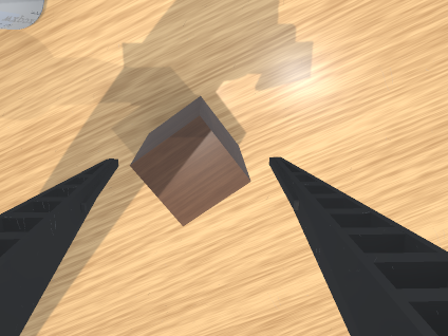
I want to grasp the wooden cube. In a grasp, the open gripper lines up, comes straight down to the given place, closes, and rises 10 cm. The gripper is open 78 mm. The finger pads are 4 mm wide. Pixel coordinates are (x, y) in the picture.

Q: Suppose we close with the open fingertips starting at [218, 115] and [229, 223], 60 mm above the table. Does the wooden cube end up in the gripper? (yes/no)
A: no
